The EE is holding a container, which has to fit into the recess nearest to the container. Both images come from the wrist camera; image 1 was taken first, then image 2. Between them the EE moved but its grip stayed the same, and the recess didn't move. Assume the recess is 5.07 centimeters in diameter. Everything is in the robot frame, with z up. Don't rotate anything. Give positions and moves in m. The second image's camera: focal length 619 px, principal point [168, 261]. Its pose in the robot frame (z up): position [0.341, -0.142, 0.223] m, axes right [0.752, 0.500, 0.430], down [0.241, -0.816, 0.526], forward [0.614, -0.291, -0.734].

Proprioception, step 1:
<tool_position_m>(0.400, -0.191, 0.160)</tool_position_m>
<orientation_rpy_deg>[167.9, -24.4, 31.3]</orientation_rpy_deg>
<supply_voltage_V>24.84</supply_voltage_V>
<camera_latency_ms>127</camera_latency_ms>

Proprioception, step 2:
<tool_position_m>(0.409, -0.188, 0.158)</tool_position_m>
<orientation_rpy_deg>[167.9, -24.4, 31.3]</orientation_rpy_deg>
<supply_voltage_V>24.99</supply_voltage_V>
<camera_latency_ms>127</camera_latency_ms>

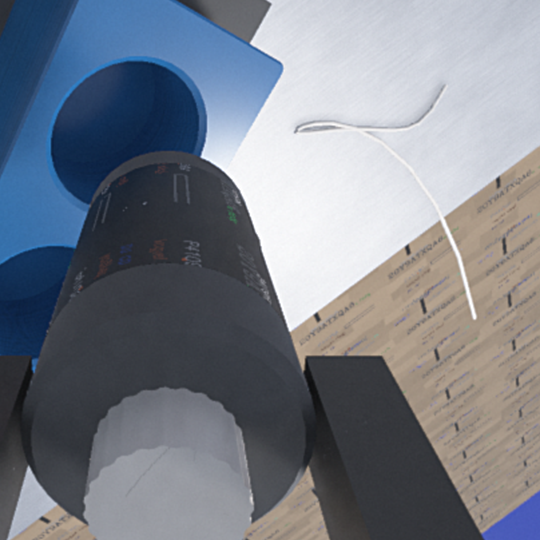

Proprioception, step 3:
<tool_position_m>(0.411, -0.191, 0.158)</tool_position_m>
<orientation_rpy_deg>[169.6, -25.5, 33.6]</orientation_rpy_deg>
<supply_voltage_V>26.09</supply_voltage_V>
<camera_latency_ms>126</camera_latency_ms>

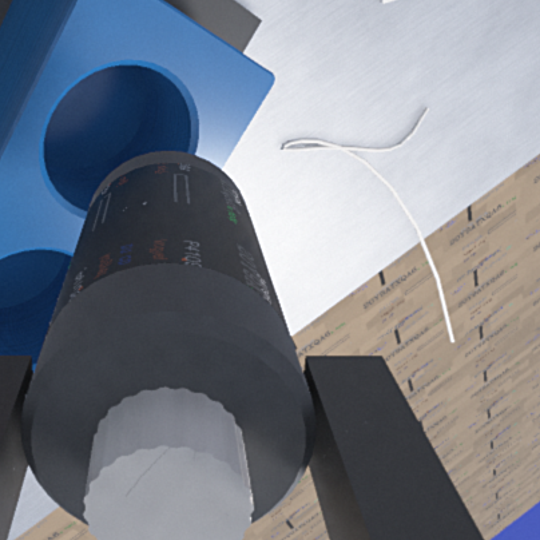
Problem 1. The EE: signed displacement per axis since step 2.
(0.002, -0.003, 0.000)
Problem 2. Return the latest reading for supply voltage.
26.09 V
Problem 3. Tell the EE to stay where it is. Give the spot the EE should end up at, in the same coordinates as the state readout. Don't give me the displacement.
(0.411, -0.191, 0.158)
